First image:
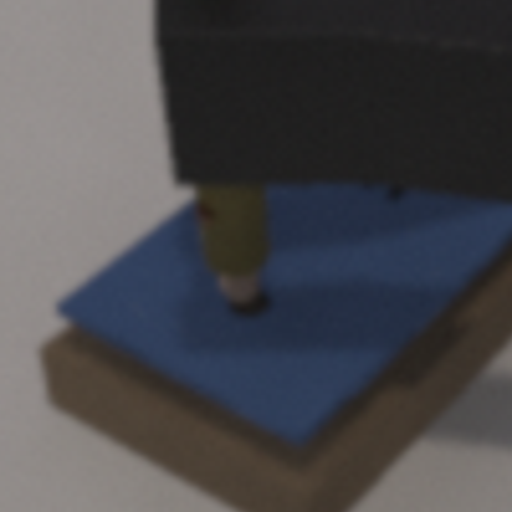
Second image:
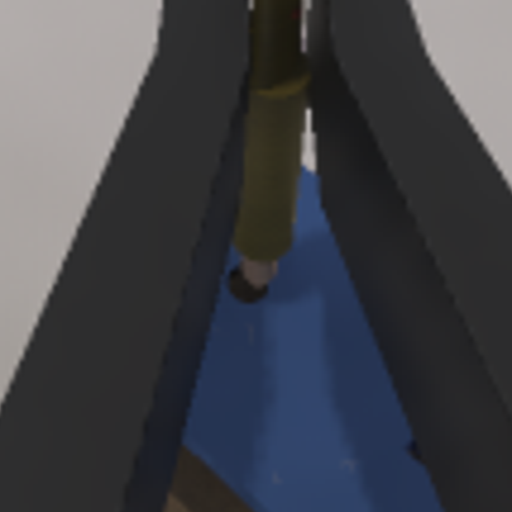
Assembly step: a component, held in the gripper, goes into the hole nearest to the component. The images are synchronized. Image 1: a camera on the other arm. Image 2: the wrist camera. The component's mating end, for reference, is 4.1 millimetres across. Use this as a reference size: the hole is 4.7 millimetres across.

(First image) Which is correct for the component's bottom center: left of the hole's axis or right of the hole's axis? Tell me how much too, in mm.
Left, 0.7 mm

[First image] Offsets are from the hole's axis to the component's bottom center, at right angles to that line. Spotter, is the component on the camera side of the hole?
No

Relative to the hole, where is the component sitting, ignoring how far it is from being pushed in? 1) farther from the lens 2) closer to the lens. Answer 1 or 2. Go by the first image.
1
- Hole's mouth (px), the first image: (249, 302)
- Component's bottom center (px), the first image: (241, 294)
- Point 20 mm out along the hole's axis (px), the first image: (236, 165)
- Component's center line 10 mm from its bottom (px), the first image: (234, 231)
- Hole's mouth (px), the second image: (247, 283)
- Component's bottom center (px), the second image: (258, 276)
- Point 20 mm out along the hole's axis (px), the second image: (265, 147)
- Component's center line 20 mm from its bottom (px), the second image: (267, 139)
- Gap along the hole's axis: 0.2 mm
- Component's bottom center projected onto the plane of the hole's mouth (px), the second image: (257, 277)
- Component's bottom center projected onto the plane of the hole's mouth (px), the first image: (242, 295)

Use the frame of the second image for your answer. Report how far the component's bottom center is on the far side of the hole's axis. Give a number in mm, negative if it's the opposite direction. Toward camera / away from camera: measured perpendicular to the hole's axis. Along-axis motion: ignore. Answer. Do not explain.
+1.0
